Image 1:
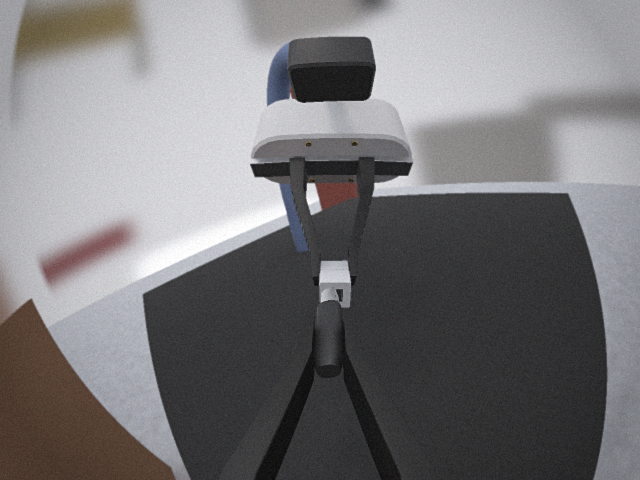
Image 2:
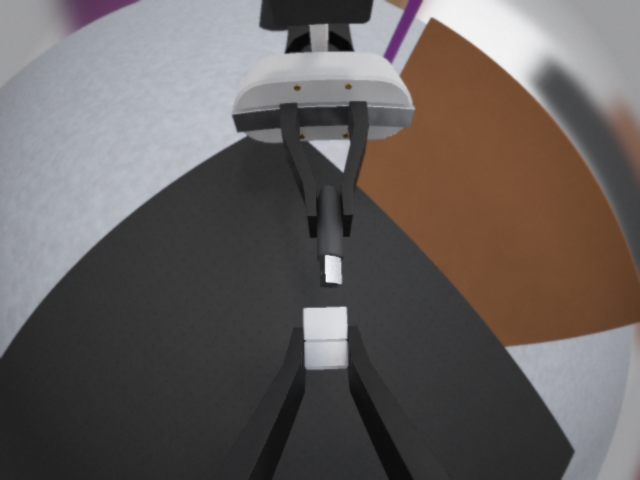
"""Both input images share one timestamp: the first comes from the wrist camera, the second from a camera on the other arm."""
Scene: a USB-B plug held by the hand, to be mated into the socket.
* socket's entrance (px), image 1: [335, 295]
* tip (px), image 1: [330, 294]
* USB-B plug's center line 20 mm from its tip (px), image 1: [329, 319]
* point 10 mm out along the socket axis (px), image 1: [335, 306]
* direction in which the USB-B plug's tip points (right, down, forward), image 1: [0.04, -0.40, 0.92]
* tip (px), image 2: [331, 285]
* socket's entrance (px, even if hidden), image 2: [325, 312]
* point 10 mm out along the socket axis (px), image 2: [324, 291]
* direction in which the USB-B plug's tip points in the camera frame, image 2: [0.01, 0.89, -0.45]
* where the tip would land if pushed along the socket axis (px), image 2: [332, 307]
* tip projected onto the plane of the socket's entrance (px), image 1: [329, 283]
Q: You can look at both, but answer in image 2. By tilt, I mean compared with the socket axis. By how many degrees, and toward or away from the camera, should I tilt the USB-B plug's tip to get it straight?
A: 2 degrees, toward the camera.
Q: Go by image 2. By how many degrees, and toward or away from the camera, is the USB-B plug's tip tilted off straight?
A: 2 degrees, away from the camera.
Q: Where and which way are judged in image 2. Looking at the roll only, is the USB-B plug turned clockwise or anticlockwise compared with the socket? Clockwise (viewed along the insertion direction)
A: anticlockwise
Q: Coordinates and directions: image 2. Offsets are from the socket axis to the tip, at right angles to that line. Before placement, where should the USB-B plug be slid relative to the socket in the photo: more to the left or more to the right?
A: It should be slid more to the left.
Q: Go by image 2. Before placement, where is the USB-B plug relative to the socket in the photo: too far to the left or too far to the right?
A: It's too far to the right.
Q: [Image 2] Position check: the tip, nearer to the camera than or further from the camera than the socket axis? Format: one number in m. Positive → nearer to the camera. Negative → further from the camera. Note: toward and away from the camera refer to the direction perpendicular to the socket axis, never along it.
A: +0.009
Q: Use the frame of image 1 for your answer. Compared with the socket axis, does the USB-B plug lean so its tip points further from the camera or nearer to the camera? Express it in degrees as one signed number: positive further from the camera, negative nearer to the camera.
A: +2
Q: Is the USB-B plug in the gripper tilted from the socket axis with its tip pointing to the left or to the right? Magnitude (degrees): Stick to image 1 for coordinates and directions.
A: right, 1°
